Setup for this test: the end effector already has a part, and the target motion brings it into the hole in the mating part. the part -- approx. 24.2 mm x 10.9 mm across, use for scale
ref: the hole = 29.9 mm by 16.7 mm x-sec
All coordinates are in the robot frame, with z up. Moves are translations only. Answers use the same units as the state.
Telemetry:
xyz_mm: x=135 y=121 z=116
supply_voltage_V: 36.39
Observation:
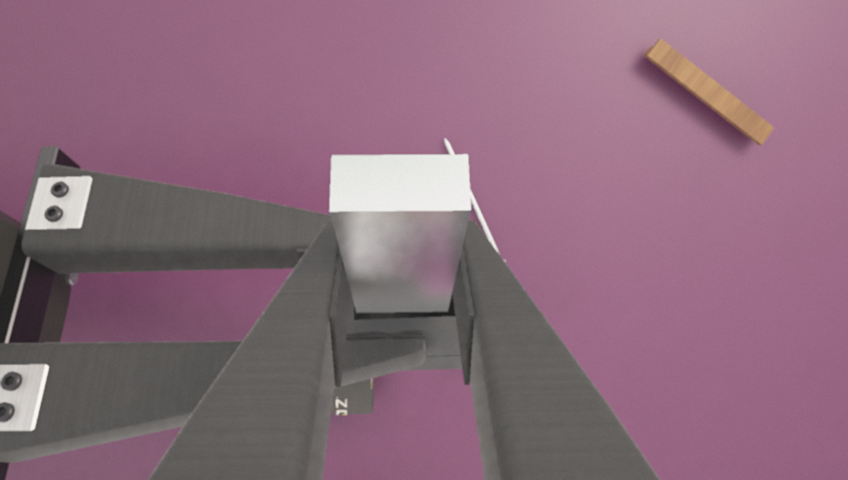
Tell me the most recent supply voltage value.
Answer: 36.39 V
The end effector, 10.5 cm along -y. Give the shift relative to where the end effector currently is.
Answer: x=0 y=-105 z=0
